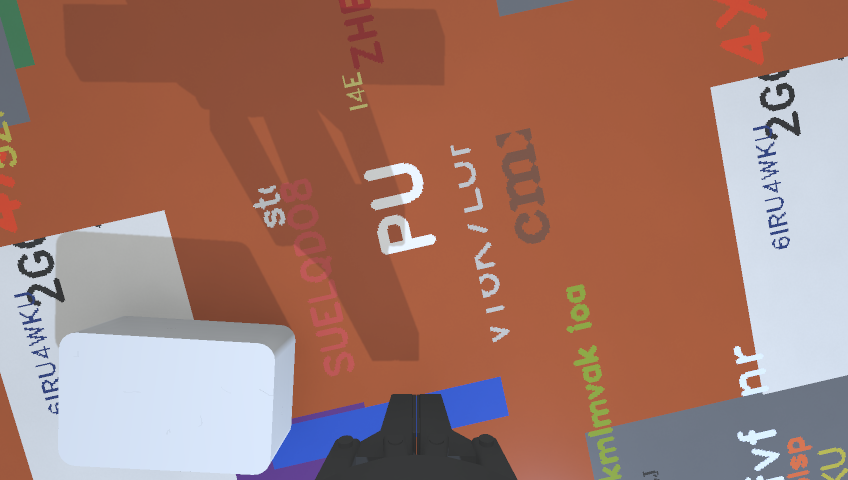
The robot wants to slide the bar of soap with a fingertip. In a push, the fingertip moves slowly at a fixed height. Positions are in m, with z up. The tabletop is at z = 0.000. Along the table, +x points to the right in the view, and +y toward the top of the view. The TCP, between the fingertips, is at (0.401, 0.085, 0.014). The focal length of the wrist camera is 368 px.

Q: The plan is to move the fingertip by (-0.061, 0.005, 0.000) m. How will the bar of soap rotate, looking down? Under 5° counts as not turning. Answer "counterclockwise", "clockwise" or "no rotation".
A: no rotation

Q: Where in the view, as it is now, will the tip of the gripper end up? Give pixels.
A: (262, 398)

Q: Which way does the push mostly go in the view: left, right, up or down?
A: left

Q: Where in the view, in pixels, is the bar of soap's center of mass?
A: (185, 390)
